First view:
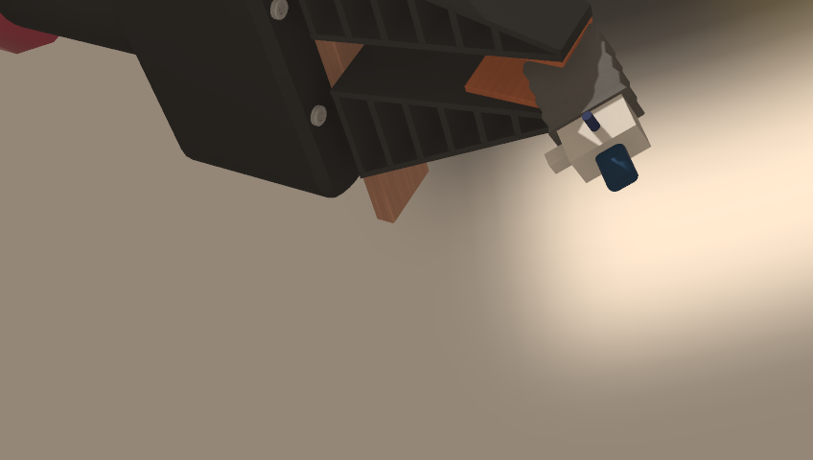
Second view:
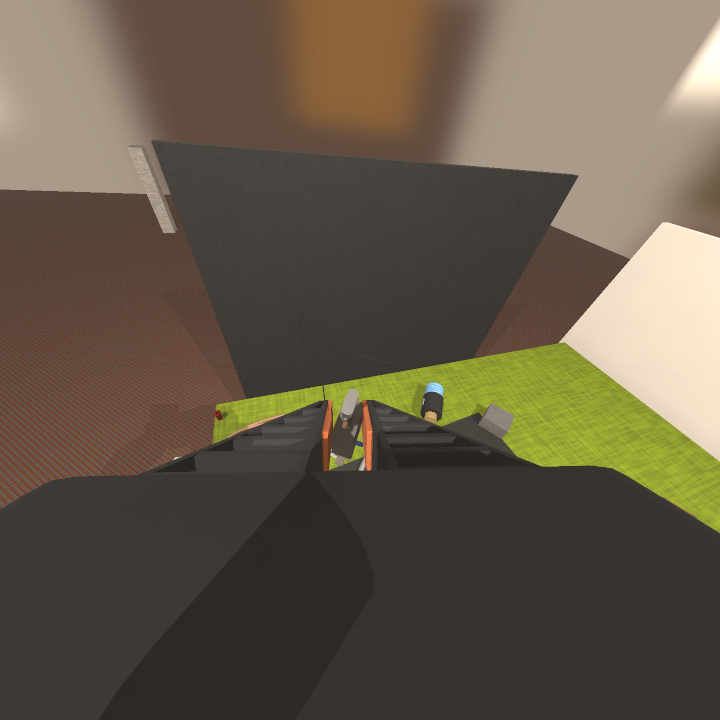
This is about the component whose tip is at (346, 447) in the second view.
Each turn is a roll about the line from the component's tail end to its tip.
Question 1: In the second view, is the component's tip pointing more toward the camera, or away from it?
away
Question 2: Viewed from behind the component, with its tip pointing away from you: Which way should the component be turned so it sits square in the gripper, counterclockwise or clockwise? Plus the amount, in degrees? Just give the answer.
counterclockwise, 19°
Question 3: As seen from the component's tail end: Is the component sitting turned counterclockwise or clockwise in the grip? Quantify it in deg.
clockwise, 19°
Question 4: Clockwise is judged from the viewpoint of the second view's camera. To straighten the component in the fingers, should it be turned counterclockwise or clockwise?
counterclockwise
